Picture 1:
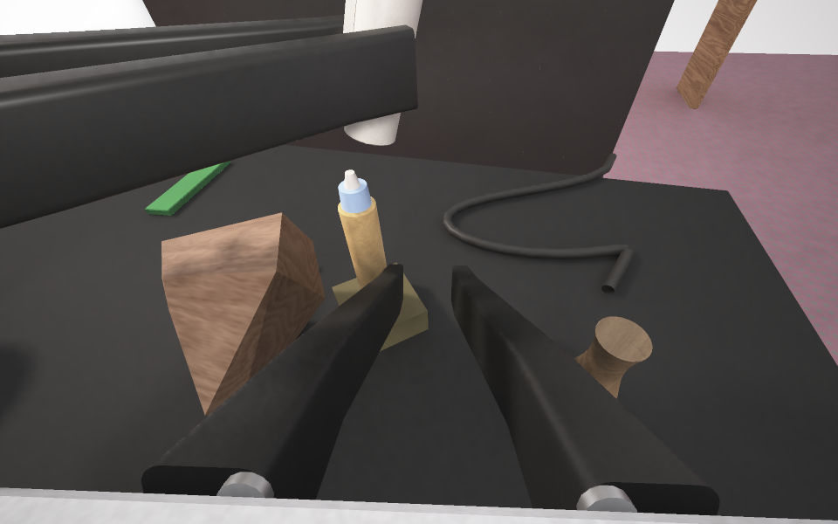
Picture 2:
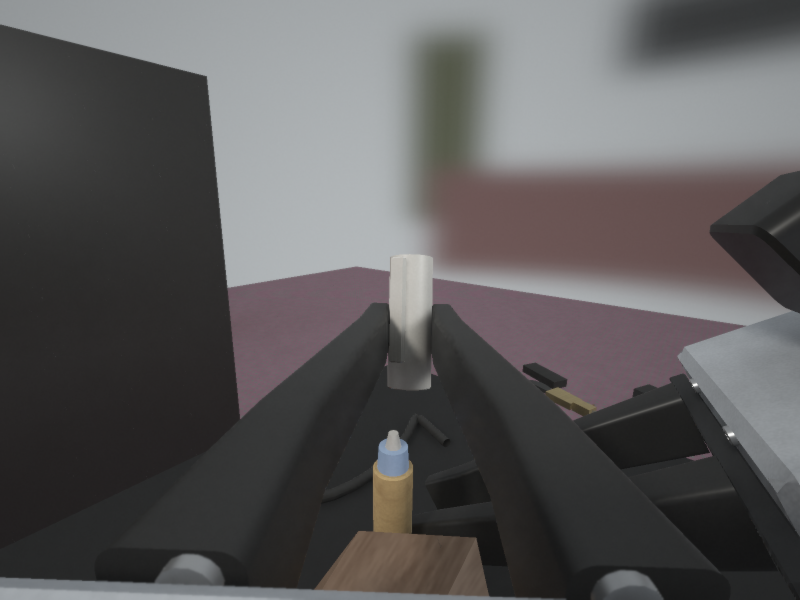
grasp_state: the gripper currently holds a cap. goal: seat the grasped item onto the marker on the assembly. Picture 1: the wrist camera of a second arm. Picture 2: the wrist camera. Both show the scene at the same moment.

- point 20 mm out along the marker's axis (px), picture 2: (393, 377)
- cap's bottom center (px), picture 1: (370, 135)
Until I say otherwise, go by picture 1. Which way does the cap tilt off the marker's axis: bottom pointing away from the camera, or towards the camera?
towards
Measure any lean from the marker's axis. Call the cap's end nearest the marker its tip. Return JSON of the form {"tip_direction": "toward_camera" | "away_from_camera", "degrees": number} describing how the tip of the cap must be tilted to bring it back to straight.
{"tip_direction": "away_from_camera", "degrees": 2}
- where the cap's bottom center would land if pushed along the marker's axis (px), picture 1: (376, 174)
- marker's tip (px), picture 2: (393, 432)
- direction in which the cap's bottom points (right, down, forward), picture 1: [-0.24, 0.75, 0.62]
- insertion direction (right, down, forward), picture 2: [-0.01, 0.97, 0.24]
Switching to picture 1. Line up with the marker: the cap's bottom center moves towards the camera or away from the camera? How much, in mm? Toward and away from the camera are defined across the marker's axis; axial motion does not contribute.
away, 4 mm
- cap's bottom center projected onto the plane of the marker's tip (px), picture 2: (408, 420)
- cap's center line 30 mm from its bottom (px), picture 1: (388, 11)
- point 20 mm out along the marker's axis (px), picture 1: (335, 110)
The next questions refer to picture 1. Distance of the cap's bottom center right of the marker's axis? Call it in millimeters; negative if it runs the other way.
8
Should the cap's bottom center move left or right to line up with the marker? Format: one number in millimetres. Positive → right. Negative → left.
-8
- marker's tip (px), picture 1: (349, 172)
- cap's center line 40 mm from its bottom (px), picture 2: (411, 271)
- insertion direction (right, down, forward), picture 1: [0.05, 0.70, 0.72]
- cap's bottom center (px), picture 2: (409, 386)
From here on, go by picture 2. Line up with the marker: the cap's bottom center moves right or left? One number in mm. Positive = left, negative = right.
5
